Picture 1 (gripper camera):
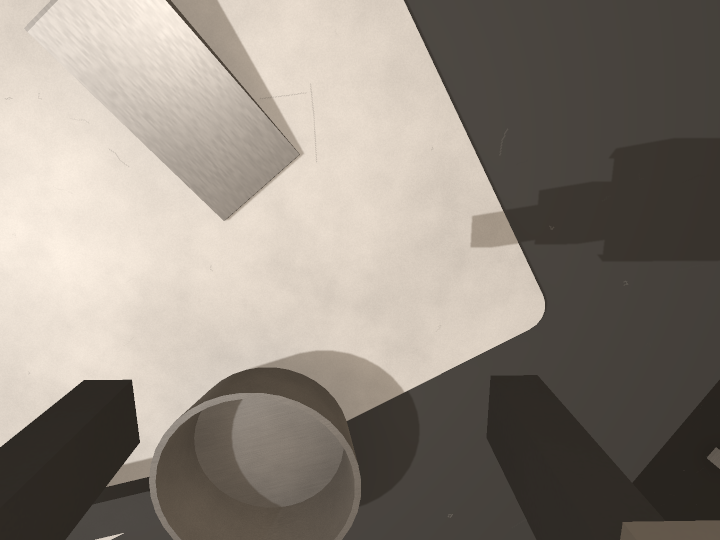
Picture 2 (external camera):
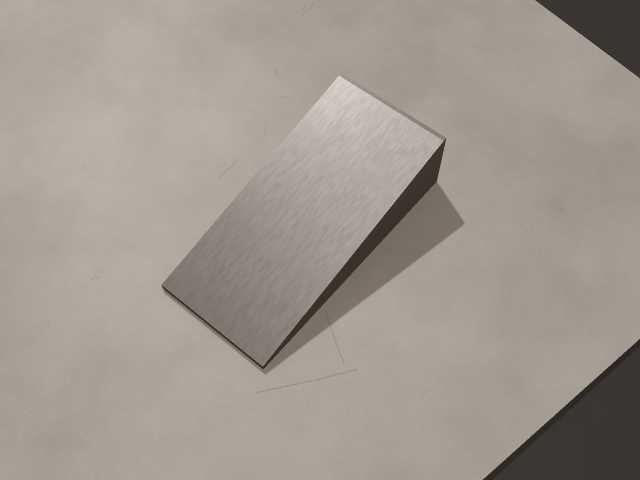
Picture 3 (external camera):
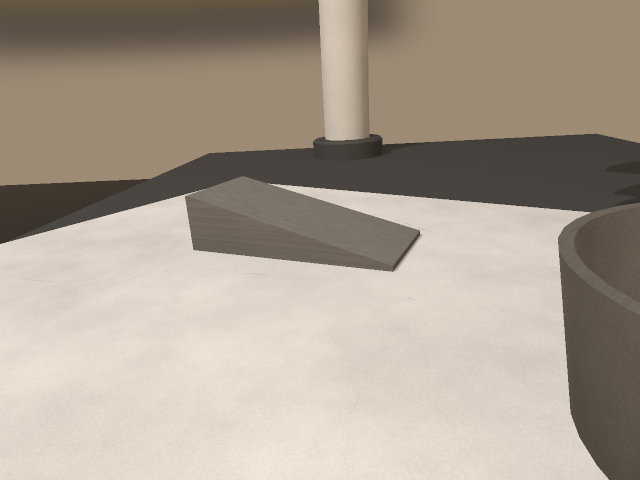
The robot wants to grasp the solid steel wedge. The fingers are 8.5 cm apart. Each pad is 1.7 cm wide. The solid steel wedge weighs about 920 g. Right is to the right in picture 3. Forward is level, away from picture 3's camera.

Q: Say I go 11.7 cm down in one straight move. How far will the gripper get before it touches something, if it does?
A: All the way
